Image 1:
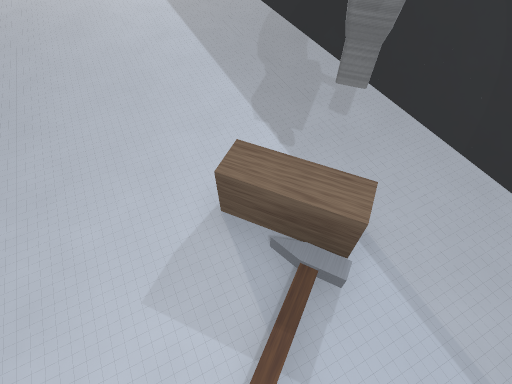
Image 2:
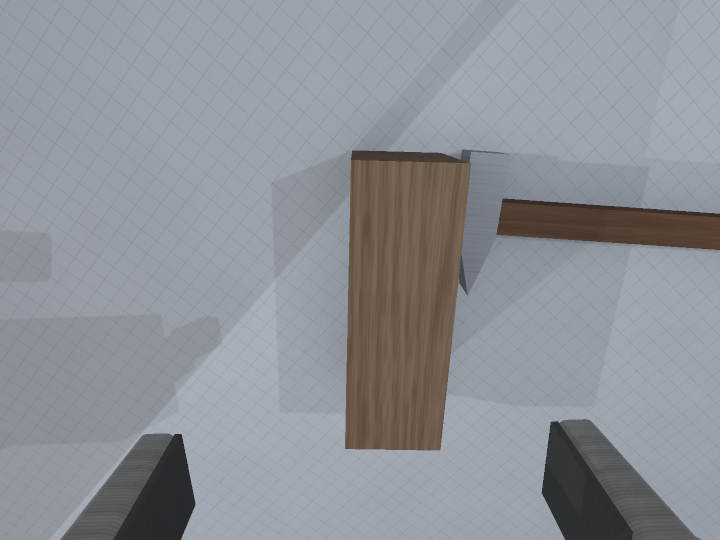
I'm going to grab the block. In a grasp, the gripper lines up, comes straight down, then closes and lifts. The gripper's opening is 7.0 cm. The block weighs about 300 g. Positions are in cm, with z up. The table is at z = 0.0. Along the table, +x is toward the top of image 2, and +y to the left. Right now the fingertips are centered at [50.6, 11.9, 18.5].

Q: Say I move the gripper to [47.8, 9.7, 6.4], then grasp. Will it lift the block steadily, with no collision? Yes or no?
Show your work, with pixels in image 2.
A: Open fingertips: [333, 324] and [478, 319]
Their height above the table: 6.4 cm
Way in: clear.
The fingers overlap it by 0.5 cm from their tips.
Width at the pads: 5.0 cm
Once gripped, the pads press on it head-on.
Weight: about 300 g
Center of mass: [394, 294], 0.3 cm horizontally from the middle of where it's gripped
The pads can hold that.
Answer: Yes

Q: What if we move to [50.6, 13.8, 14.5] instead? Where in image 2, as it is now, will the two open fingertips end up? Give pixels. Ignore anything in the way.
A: [172, 363] and [419, 355]

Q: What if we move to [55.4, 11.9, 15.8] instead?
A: [206, 200] and [524, 189]

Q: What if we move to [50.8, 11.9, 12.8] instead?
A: [253, 328] and [472, 320]

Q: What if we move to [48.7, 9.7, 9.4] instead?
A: [329, 337] and [499, 331]

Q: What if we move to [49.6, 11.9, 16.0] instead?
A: [229, 425] and [500, 416]

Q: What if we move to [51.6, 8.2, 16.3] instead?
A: [375, 364] and [669, 354]
